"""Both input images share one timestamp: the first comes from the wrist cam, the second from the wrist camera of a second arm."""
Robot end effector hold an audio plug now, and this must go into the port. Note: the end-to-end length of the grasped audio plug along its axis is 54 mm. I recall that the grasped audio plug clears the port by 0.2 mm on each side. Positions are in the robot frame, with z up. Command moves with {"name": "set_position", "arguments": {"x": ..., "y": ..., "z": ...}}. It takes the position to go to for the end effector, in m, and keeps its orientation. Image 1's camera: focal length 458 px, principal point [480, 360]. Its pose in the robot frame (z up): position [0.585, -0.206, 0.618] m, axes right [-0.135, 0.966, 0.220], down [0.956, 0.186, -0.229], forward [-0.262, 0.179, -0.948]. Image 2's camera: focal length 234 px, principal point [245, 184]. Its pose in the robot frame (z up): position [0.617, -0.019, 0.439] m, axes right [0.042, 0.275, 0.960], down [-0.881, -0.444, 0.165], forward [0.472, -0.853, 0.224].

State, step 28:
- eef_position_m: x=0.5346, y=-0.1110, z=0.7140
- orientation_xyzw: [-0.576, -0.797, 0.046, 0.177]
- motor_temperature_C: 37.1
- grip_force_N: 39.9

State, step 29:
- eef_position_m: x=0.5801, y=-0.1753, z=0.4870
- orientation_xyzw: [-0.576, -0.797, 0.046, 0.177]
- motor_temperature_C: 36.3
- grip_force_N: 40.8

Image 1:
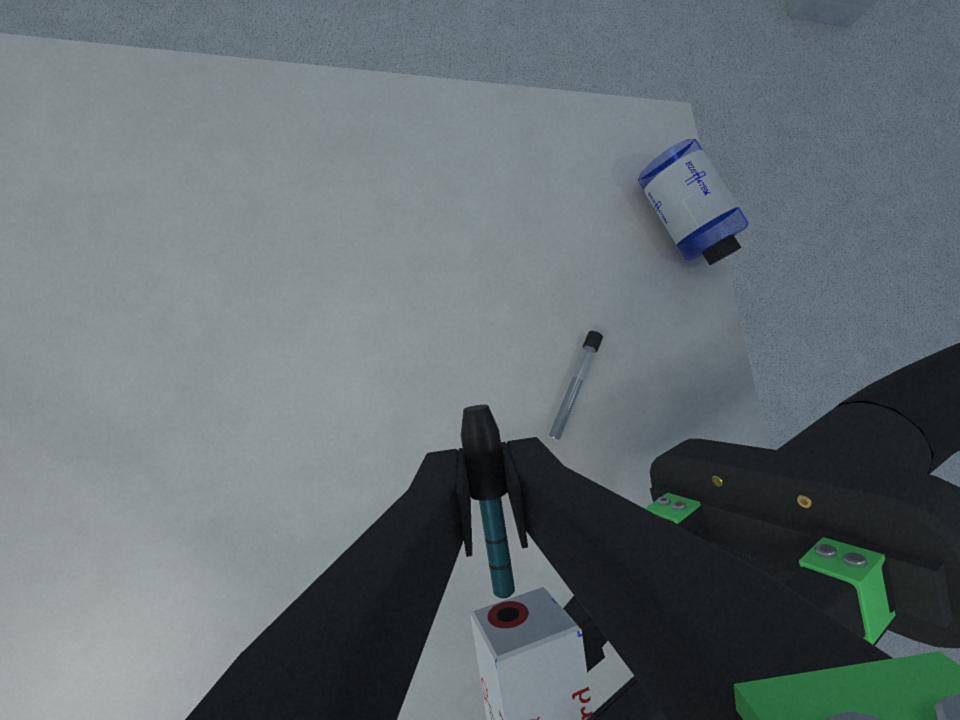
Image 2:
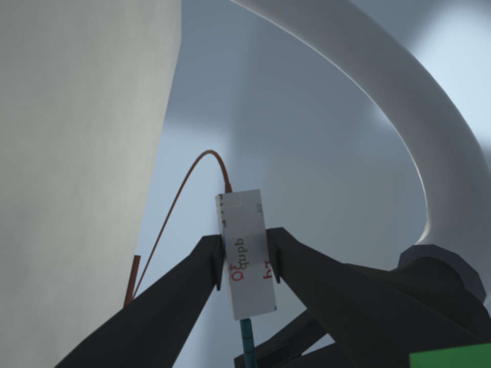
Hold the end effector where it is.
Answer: {"name": "set_position", "arguments": {"x": 0.5801, "y": -0.1753, "z": 0.4870}}

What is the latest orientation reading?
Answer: [-0.576, -0.797, 0.046, 0.177]

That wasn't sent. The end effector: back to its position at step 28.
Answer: {"name": "set_position", "arguments": {"x": 0.5346, "y": -0.1110, "z": 0.7140}}

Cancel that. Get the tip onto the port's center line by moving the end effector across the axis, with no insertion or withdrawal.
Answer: {"name": "set_position", "arguments": {"x": 0.5801, "y": -0.1752, "z": 0.4870}}
